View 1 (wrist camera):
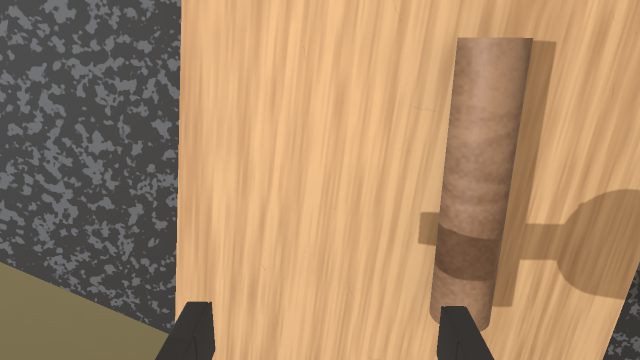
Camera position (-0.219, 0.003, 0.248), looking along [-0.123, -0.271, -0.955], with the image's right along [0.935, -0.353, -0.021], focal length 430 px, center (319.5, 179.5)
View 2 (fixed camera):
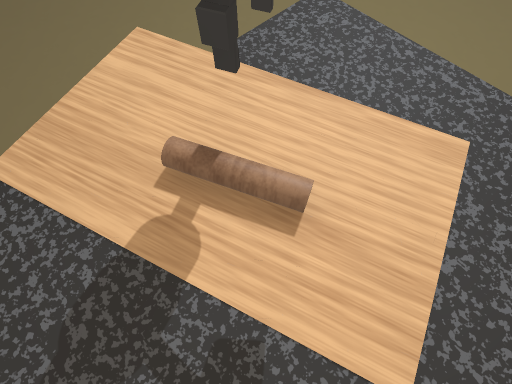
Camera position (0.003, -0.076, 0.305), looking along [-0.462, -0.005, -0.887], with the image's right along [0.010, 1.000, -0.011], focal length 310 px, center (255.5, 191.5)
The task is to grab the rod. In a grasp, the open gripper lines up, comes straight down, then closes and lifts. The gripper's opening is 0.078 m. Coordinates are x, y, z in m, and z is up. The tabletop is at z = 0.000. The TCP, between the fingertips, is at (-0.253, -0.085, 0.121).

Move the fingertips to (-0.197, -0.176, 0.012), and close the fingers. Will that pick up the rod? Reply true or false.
true
